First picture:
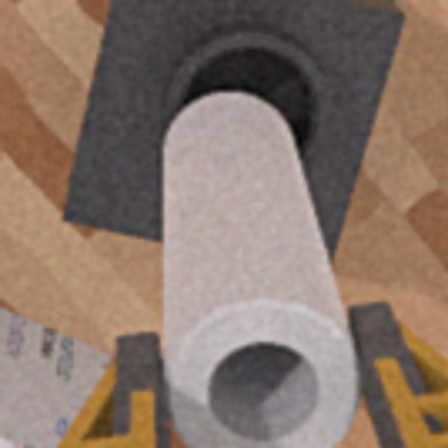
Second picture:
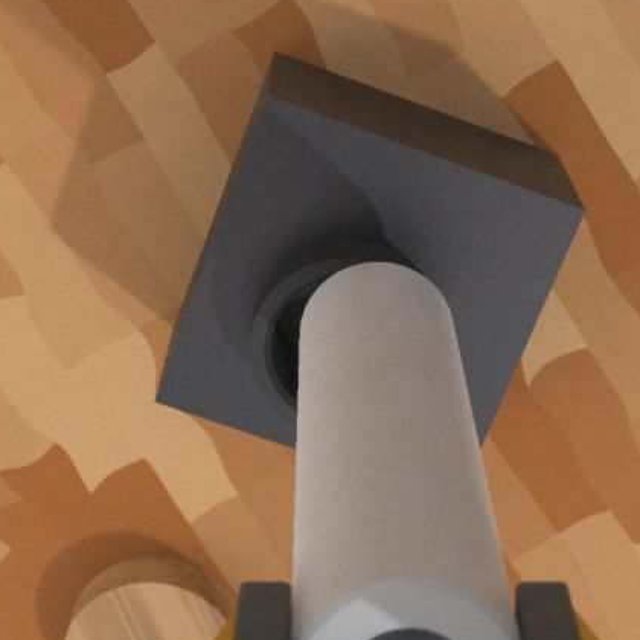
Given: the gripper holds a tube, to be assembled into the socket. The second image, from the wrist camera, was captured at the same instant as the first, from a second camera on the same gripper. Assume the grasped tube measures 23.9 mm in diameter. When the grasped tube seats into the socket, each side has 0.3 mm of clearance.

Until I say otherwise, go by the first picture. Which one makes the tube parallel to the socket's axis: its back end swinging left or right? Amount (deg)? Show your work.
Leading end at [229, 155]
50 mm back along its center line: [243, 256]
If it were straight, that would be at [246, 258]
The difference has a component of 2.9 px left
At about 6.74 px/mm, that's 2.9 / 6.74 = 0.4 mm
Its back end leans asin(0.4 / 50) = 0° that way
Final answer: 0 degrees

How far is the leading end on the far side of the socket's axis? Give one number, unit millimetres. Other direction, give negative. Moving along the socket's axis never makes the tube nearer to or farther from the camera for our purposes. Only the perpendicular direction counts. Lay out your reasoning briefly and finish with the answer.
The first picture: leading end at [229, 155], socket at [248, 115]
The second picture: leading end at [377, 334], socket at [347, 351]
Let g be the gap along the axis, d the offset away from the first picture's camera, and s the offset to the right in the first picture
s ≈ -5.0 mm
In the first picture it looks 6.4 mm out along the axis: 0.29 g + 0.96 d + 0.03 s = 6.4
In the second picture it looks -2.5 mm out along the axis: 0.38 g - 0.92 d + 0.06 s = -2.5
Solving: g = 6.2 mm, d = 5.0 mm
Final answer: 5.0

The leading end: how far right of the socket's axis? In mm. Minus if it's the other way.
-5.0

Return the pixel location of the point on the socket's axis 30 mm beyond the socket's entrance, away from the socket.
[260, 165]

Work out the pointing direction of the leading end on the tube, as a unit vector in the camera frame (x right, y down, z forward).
[-0.15, -0.31, 0.94]

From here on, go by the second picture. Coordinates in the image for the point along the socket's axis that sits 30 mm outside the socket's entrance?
[348, 431]

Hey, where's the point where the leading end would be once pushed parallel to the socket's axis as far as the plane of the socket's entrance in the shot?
[376, 319]

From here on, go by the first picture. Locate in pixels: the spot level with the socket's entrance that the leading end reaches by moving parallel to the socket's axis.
[227, 145]
